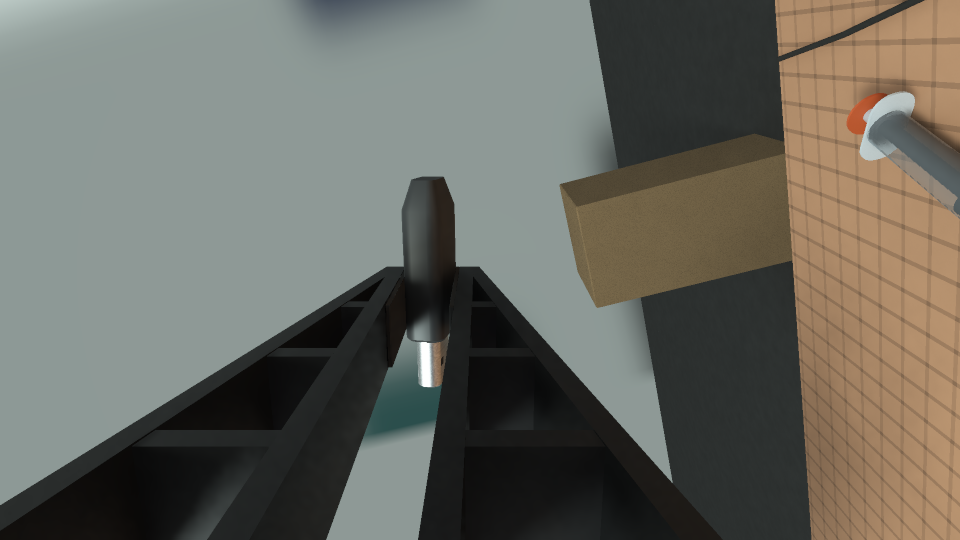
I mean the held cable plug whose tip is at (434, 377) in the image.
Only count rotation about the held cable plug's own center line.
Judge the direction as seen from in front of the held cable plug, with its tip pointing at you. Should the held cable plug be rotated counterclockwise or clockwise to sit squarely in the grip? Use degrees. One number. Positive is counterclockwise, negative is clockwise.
-13
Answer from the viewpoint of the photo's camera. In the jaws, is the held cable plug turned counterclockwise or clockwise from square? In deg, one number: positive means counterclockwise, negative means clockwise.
-13
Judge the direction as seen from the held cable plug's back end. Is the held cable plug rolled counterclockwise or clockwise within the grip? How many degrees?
Clockwise, 13°
